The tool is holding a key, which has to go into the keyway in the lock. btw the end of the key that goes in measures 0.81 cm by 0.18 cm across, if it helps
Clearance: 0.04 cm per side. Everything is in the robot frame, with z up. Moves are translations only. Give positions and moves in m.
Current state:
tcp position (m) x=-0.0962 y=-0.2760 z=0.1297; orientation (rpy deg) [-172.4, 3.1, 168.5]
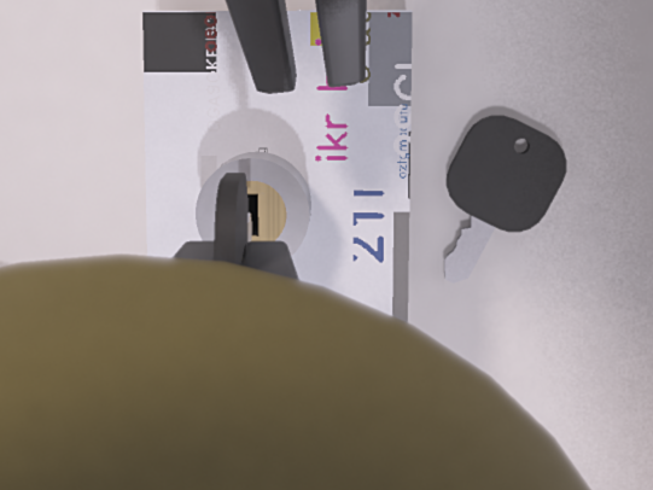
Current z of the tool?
0.1297
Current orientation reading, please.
[-172.4, 3.1, 168.5]
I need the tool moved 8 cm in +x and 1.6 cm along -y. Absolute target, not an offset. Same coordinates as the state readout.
x=-0.0162 y=-0.2920 z=0.1297
